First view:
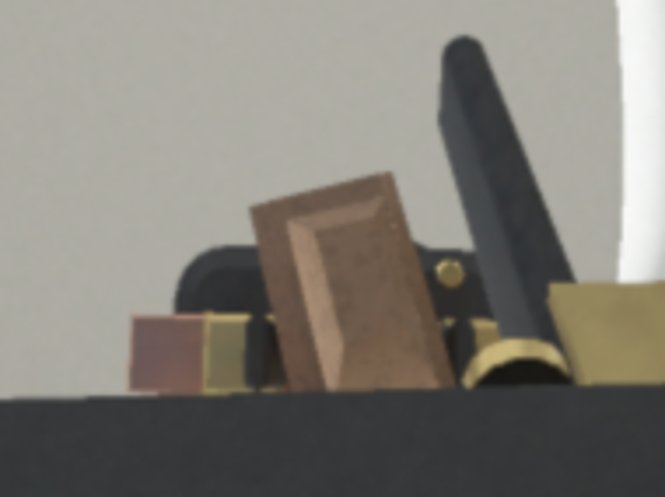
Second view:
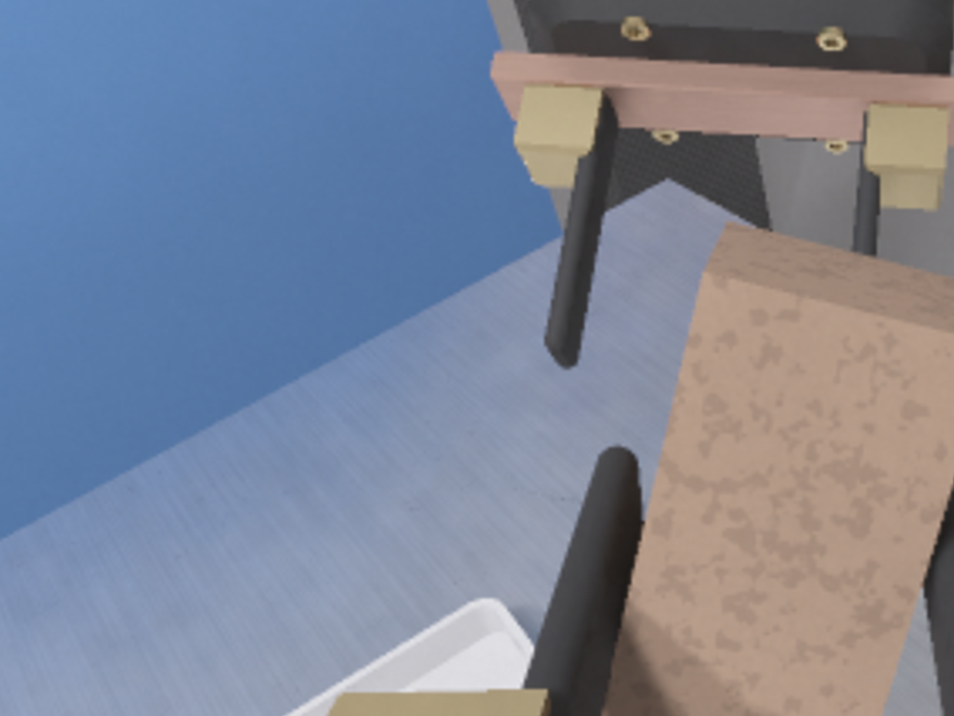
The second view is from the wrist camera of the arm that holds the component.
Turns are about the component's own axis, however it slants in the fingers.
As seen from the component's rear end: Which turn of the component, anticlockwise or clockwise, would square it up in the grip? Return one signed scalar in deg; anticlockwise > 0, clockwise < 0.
15.4
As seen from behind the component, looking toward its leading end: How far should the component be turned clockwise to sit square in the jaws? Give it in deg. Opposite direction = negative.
-15.4
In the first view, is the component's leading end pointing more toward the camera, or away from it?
Toward
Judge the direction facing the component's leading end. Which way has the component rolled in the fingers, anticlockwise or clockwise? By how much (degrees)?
Anticlockwise, 15.4°
